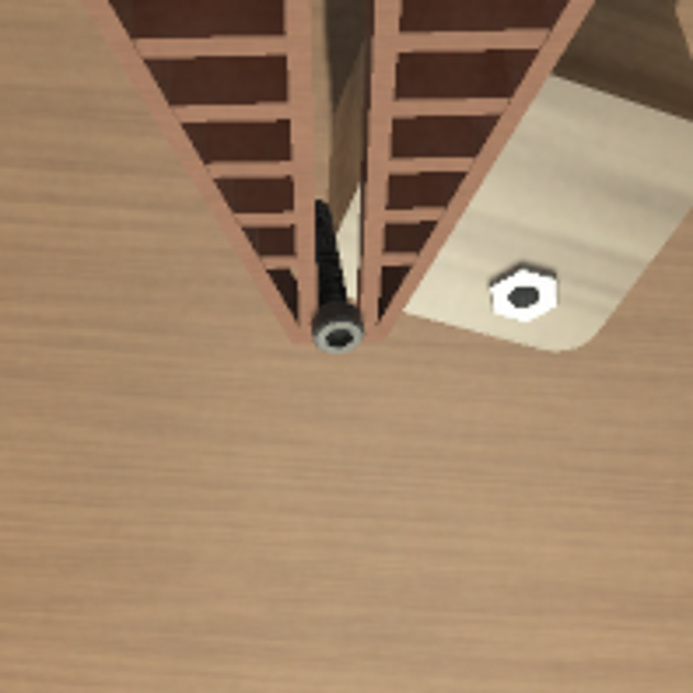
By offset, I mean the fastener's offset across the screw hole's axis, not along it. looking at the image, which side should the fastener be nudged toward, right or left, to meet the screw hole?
right

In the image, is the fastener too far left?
Yes

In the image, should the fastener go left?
No

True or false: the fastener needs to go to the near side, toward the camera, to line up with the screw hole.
False

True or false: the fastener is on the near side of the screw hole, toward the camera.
True

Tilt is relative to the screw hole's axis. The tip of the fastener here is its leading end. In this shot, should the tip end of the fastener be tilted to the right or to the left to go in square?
It should be tilted to the right.

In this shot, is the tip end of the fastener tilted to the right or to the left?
It's tilted to the left.

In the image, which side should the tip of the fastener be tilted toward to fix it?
Right
